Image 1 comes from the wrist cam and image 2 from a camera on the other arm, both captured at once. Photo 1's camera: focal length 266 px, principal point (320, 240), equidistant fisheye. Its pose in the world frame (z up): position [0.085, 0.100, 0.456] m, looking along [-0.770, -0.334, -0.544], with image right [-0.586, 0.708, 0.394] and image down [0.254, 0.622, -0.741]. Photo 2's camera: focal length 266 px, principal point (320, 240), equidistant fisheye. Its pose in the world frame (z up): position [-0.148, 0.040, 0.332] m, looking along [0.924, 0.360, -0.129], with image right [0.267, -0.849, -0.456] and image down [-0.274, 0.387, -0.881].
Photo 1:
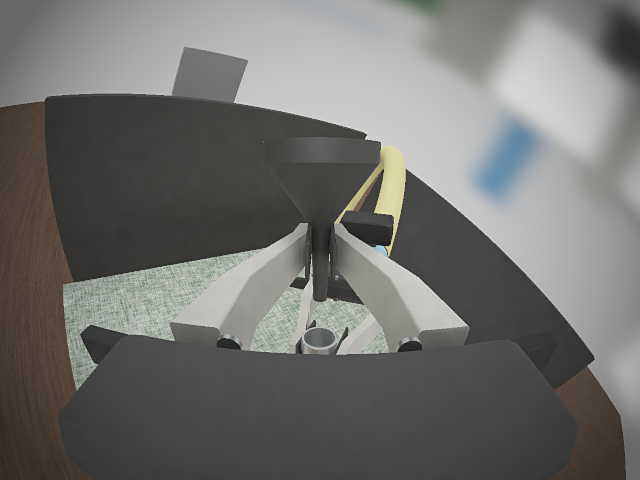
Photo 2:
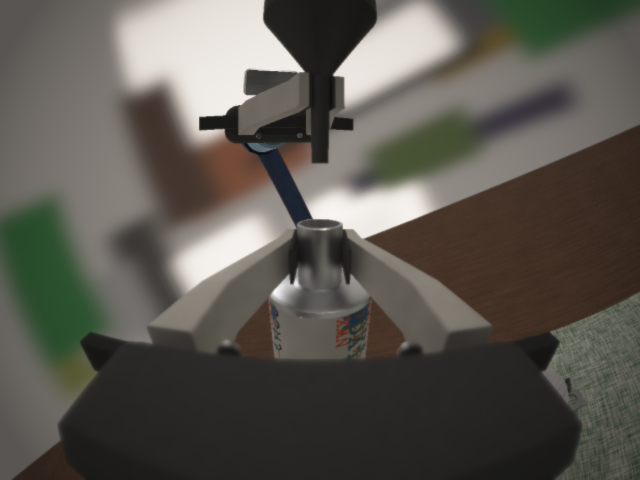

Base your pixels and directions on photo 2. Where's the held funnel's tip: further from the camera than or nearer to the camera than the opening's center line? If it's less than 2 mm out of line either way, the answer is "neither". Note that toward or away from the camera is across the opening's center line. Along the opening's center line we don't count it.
neither

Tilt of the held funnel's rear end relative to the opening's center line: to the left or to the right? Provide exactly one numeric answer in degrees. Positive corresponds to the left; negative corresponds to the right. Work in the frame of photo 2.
0.0
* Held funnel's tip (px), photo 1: (319, 298)
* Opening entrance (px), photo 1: (319, 337)
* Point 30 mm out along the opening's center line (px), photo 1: (319, 297)
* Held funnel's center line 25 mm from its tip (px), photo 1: (320, 258)
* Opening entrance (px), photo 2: (320, 223)
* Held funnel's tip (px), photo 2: (320, 163)
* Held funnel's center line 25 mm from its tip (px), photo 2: (320, 112)
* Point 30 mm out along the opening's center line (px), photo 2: (320, 162)
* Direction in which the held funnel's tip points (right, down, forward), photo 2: [0.00, 0.96, 0.28]
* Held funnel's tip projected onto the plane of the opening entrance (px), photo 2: (320, 223)
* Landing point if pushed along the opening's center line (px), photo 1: (319, 337)
